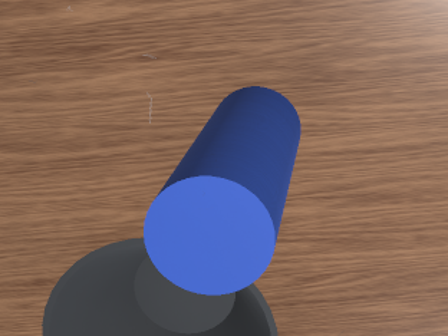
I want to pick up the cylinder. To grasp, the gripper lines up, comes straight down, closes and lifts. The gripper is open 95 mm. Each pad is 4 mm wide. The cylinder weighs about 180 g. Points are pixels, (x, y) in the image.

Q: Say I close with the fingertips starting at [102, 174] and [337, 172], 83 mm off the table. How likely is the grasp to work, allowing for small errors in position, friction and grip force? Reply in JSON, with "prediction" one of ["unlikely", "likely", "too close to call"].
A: {"prediction": "likely"}
